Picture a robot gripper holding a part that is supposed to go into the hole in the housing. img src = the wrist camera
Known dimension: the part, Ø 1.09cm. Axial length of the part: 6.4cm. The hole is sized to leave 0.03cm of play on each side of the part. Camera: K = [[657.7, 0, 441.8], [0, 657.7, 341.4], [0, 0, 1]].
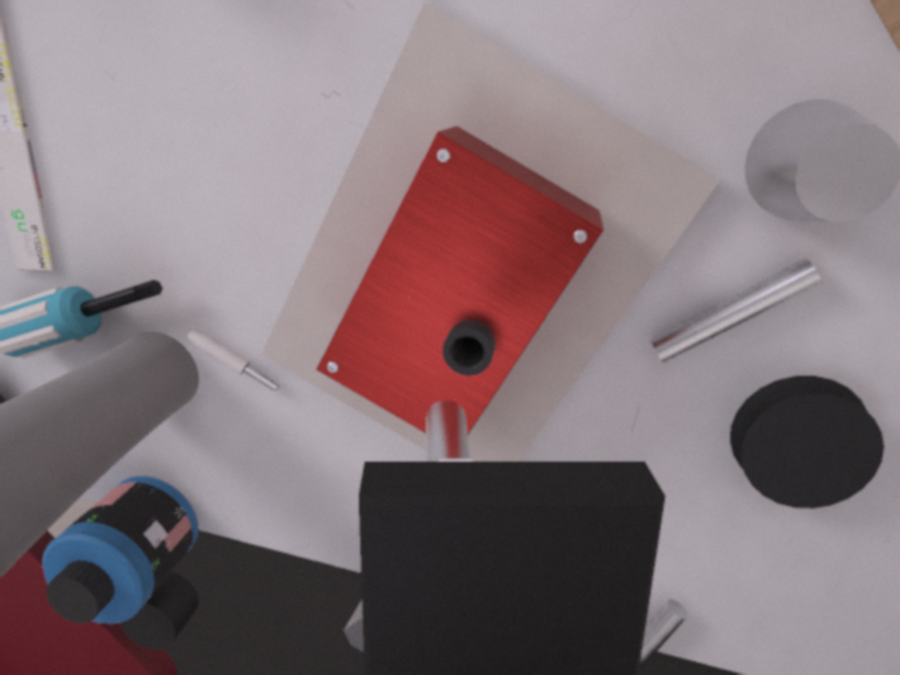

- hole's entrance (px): (467, 352)
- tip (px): (446, 417)
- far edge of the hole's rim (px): (461, 366)
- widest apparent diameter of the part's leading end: 39 px
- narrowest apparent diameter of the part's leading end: 35 px
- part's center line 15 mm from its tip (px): (447, 444)
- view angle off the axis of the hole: 23°
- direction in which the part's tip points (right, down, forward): [-0.02, -0.34, 0.94]
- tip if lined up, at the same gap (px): (440, 417)
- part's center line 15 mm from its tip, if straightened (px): (435, 444)
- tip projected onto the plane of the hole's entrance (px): (471, 352)
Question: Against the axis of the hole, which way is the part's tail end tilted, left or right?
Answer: right
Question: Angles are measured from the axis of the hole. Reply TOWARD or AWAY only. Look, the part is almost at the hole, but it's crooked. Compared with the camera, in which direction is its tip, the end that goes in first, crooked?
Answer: AWAY
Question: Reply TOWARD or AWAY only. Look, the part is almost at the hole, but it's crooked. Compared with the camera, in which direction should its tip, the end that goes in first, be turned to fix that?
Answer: TOWARD
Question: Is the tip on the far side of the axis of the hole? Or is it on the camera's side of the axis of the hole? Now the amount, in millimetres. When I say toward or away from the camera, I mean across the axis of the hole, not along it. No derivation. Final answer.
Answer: 0.6 mm to the camera's side
